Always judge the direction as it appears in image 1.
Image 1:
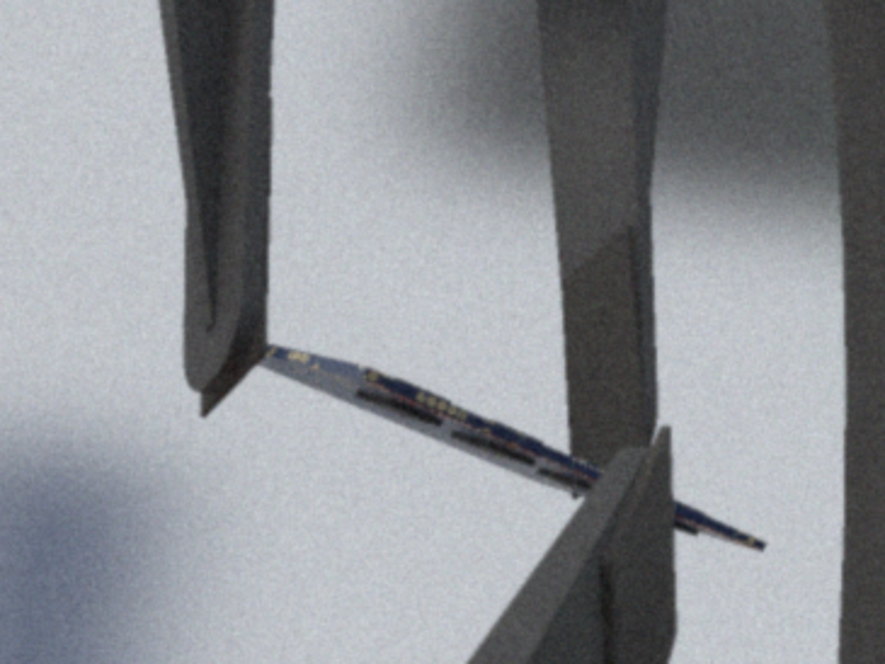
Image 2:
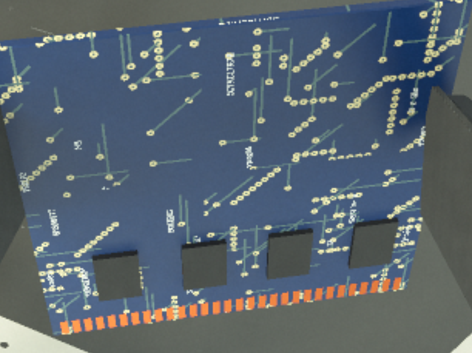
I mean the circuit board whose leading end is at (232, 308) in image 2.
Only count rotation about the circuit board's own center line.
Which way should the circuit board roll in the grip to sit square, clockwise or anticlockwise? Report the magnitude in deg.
9° anticlockwise
